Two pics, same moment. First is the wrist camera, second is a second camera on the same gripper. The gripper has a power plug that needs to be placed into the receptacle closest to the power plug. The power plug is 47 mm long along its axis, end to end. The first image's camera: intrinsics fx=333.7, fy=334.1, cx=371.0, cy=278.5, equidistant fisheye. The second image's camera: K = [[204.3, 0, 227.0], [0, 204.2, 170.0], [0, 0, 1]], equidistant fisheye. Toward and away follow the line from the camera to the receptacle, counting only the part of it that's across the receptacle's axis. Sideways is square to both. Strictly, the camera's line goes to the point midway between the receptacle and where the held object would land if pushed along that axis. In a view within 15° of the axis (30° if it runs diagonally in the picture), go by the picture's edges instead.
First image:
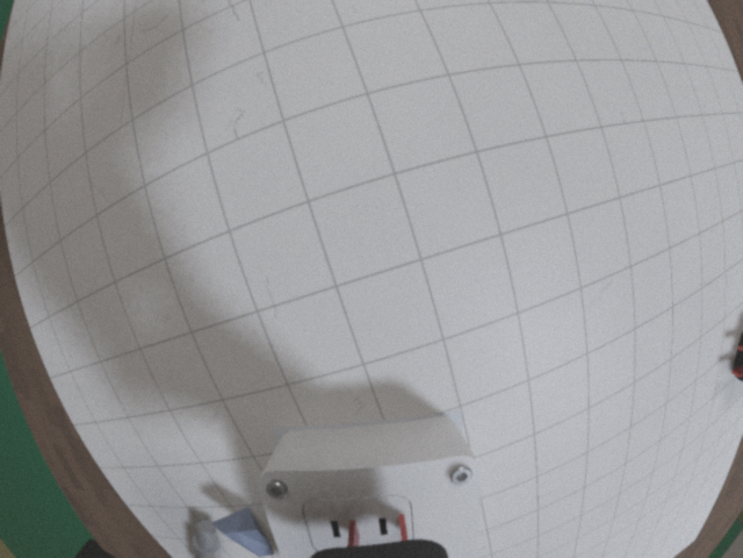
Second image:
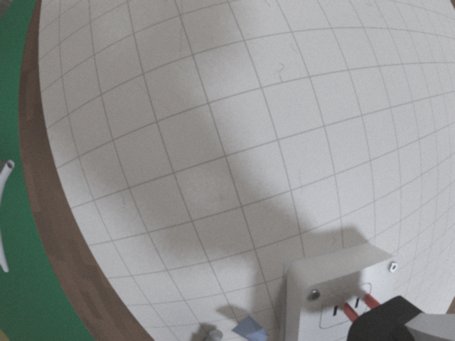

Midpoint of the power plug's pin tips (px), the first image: [378, 524]
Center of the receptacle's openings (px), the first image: [359, 528]
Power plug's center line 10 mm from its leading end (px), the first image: [379, 550]
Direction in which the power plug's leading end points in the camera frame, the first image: [0.00, 0.00, 1.00]
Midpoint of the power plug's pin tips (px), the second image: [355, 302]
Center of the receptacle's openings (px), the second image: [346, 307]
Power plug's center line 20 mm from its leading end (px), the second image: [377, 324]
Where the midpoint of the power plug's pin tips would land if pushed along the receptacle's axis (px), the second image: [355, 302]
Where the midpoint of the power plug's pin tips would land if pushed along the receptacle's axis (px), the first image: [378, 524]
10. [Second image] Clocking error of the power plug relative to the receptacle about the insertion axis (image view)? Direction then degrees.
CCW 3.3 deg
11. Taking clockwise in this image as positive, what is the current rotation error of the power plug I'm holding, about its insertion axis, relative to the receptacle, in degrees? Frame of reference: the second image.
-3.3°
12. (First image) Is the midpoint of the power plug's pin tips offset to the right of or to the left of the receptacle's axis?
Right
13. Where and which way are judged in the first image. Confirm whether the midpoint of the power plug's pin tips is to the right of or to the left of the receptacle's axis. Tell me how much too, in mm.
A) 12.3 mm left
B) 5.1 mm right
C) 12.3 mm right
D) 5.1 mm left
B
